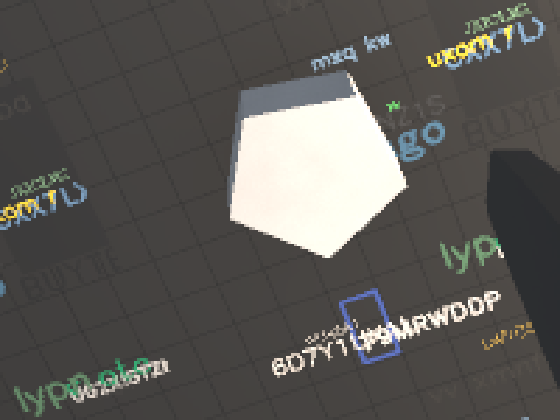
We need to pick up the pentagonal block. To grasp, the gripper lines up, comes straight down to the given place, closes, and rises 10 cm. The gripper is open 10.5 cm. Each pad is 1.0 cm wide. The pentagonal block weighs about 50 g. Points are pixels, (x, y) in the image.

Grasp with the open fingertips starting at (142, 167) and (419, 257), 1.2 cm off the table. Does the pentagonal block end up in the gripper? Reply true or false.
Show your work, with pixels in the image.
Way in: clear.
The fingers overlap it by 1.1 cm from their tips.
Width at the pads: 4.4 cm
Once gripped, the pads press on it about 20° from head-on.
Weight: about 50 g
Center of mass: (309, 161), 2.3 cm horizontally from the middle of where it's gripped
The pads can hold that.
Answer: true
